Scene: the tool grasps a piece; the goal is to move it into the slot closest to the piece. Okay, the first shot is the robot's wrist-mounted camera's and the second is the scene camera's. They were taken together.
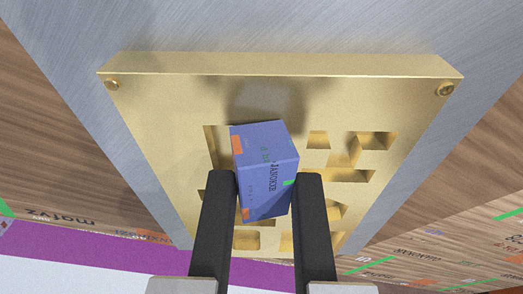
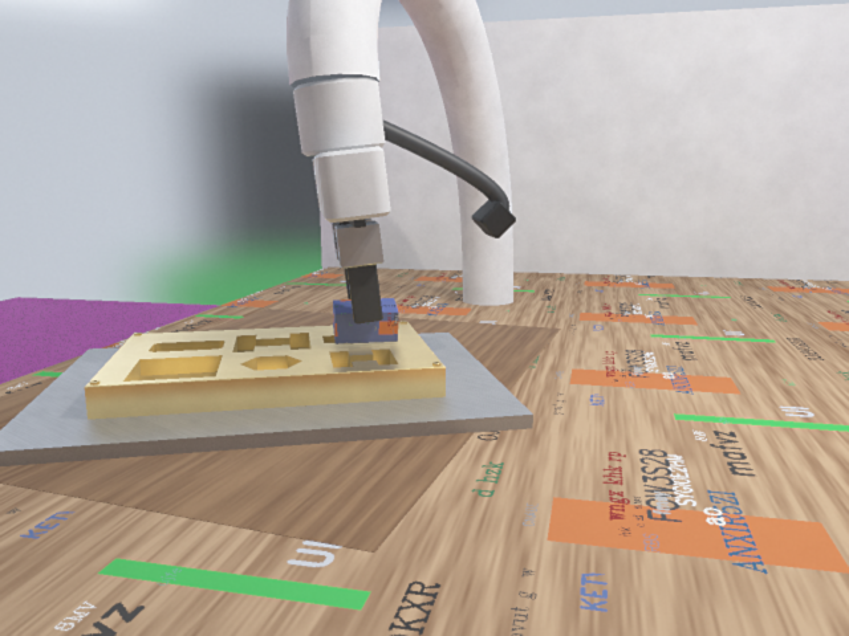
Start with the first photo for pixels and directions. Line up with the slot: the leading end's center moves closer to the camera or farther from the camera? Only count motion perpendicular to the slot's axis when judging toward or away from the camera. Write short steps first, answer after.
The first photo: leading end at (256, 155), slot at (233, 157)
The second photo: leading end at (365, 335), slot at (354, 338)
Let g be the gap along the axis, d the offset away from the first photo's camera, and s the offset to the right in the first photo
s ≈ 13.6 mm
In the first photo it looks -2.9 mm out along the axis: 0.76 g + 0.65 d - 0.04 s = -2.9
In the second photo it looks 9.0 mm across the axis (right is positive): -1.0 d - 0.04 s = 9.0
Solving: g = 5.1 mm, d = -9.5 mm
Answer: Farther
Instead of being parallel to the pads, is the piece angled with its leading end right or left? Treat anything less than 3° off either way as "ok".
Left
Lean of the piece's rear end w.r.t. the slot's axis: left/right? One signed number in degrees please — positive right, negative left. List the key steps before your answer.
Leading end at (256, 155)
20 mm back along its center line: (264, 183)
If it were straight, that would be at (254, 184)
The difference has a component of 9.6 px right
At about 1.91 px/mm, that's 9.6 / 1.91 = 5.0 mm
Its rear end leans asin(5.0 / 20) = 14° that way, so its leading end points left
Answer: 14
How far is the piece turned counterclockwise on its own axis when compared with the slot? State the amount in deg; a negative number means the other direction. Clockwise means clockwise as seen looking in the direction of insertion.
-1
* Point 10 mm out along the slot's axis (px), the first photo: (231, 170)
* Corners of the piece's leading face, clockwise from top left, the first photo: (230, 126), (280, 119), (274, 177), (237, 183)
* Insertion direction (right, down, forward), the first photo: [0.03, -0.72, 0.69]
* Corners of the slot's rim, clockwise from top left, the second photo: (322, 335), (382, 333), (387, 340), (324, 343)
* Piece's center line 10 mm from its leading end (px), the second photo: (365, 325)
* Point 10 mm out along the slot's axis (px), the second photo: (354, 326)
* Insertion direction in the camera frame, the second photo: [0.00, 0.98, 0.20]
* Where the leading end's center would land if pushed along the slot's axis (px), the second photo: (365, 341)
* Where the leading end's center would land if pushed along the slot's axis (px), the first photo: (256, 149)
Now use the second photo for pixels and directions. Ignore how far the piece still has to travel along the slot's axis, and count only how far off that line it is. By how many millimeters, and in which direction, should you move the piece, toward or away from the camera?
13.8 mm away from the camera
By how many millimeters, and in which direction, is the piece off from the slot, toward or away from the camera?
13.8 mm toward the camera
